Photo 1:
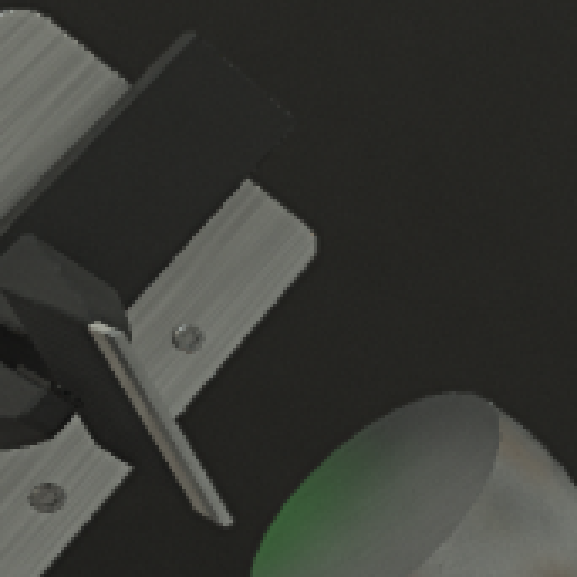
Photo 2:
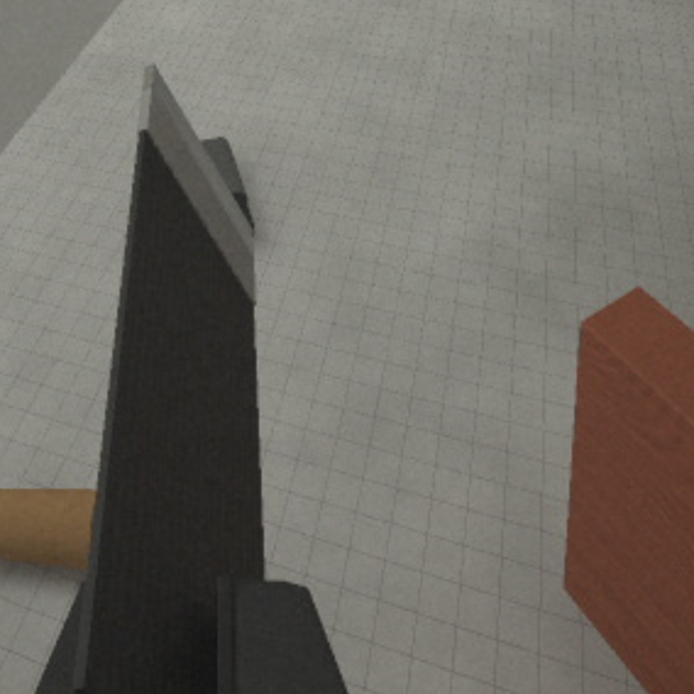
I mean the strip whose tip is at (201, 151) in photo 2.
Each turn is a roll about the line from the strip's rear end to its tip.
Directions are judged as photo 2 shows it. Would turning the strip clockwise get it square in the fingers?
yes
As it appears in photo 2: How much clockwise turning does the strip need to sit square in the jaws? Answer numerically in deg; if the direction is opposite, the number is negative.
26
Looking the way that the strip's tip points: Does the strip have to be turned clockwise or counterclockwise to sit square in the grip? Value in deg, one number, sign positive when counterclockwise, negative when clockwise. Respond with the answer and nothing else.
-26
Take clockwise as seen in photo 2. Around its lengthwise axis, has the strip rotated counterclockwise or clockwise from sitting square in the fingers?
counterclockwise
